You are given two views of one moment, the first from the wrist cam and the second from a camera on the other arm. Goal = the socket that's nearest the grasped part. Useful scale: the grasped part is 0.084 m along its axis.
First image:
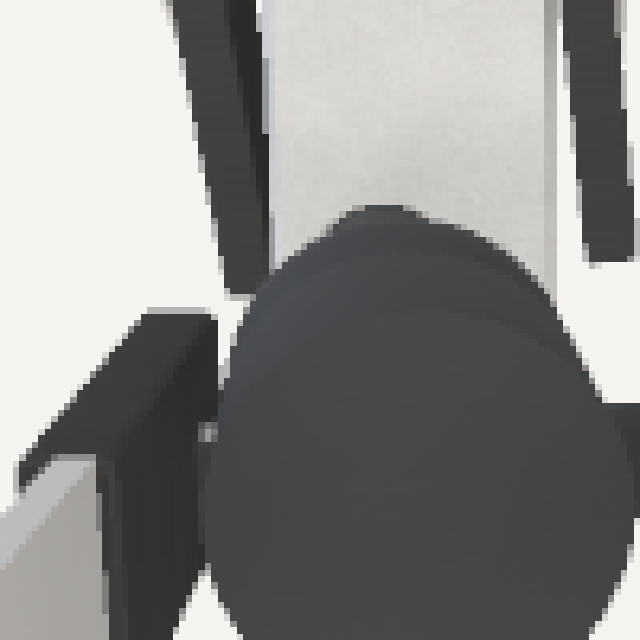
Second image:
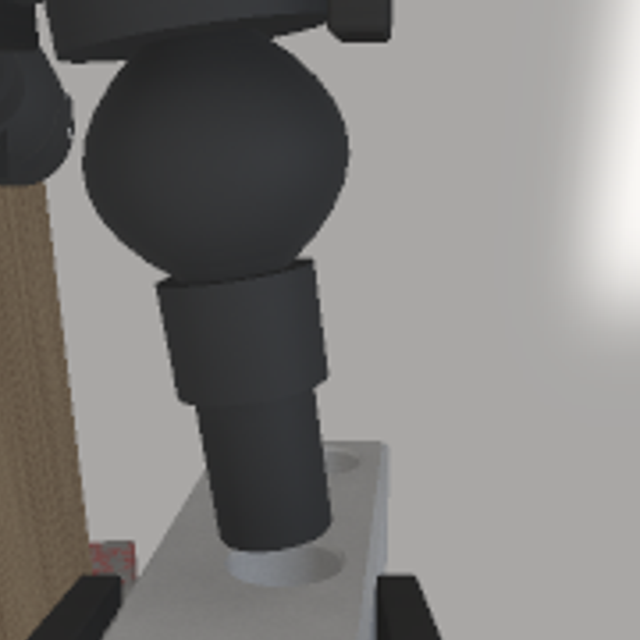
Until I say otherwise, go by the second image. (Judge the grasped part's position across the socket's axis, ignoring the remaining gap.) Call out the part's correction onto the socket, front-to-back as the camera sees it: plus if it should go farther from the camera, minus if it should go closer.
+2.1 mm

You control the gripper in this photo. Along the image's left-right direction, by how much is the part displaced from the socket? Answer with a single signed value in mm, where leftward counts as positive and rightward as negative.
+1.3 mm

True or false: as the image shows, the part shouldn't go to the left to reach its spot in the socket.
True

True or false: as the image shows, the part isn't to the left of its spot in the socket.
False

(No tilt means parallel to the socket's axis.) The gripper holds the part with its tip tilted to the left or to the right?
The tip is tilted to the right.

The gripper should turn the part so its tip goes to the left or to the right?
So the tip goes to the left.
